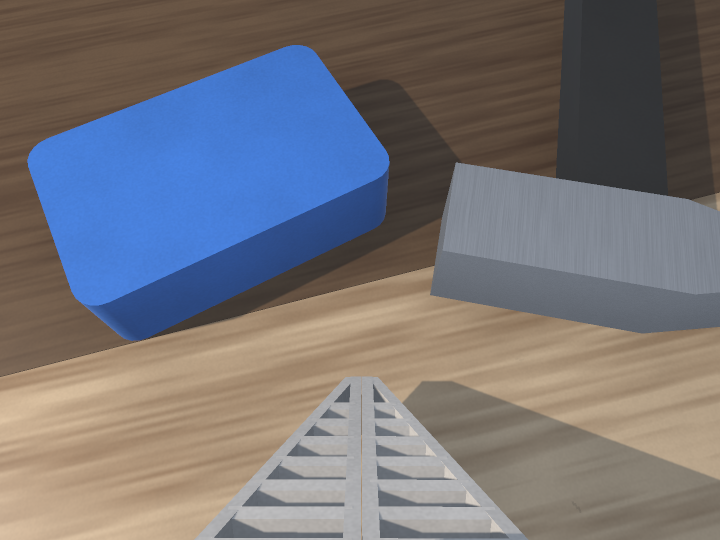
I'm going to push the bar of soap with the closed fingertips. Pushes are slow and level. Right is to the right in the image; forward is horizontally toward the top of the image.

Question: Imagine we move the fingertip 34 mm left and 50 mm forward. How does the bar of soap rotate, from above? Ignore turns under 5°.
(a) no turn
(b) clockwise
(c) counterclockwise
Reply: a

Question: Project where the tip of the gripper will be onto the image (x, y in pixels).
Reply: (243, 226)

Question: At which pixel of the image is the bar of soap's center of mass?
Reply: (219, 185)

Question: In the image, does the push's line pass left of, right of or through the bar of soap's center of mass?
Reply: Through it

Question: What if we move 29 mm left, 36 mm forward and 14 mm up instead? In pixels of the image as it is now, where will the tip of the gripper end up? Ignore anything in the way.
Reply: (247, 248)
